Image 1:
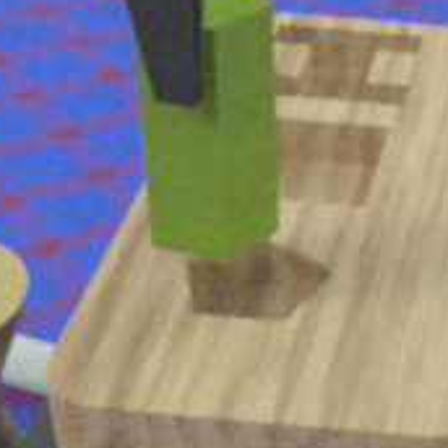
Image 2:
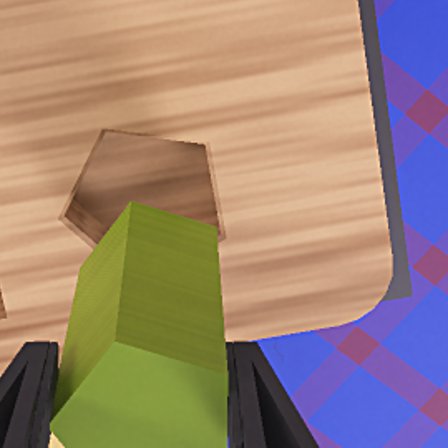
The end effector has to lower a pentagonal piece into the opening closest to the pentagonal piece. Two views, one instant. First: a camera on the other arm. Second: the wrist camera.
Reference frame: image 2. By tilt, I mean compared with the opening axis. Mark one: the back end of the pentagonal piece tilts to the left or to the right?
left
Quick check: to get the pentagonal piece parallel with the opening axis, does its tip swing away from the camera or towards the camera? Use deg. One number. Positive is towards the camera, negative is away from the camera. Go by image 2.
1
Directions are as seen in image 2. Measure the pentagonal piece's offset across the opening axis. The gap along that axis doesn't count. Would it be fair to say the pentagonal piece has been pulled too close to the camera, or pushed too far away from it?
pushed
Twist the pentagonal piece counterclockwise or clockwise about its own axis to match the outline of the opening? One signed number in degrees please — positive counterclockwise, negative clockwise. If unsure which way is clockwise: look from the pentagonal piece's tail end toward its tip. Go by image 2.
10
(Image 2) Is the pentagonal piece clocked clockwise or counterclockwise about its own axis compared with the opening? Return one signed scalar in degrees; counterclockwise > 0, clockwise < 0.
-10
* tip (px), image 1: [211, 228]
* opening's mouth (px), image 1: [252, 278]
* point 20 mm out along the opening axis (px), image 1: [244, 181]
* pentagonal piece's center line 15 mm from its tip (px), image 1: [207, 151]
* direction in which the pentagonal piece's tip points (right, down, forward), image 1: [-0.08, 0.81, 0.58]
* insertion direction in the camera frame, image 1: [-0.06, 0.79, 0.61]
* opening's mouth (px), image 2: [146, 203]
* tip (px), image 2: [155, 267]
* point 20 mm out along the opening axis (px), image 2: [147, 259]
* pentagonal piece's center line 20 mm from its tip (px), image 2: [151, 333]
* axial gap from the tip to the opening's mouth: 10 mm
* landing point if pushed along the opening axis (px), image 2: [154, 239]
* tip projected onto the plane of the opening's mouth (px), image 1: [216, 276]
